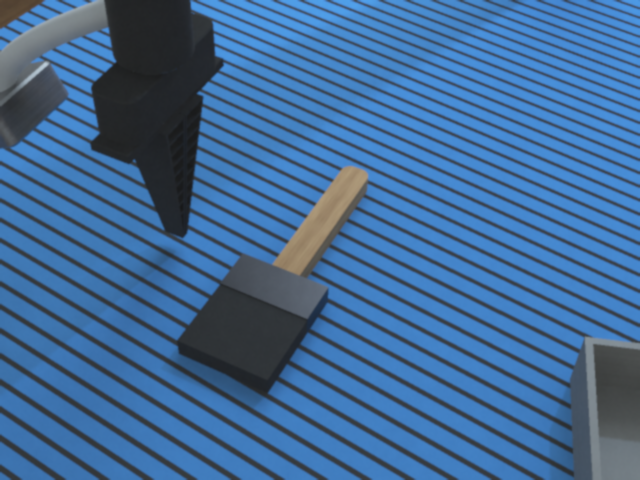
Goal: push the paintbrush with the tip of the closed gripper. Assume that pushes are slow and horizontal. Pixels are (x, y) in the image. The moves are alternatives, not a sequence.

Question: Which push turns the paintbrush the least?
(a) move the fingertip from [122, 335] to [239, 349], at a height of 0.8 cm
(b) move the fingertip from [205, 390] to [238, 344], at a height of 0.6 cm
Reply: (b)

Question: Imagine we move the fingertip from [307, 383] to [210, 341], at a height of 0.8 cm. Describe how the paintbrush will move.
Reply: It slides, and turns clockwise by about 25° (seen from above).

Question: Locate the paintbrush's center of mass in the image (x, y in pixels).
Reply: [280, 283]
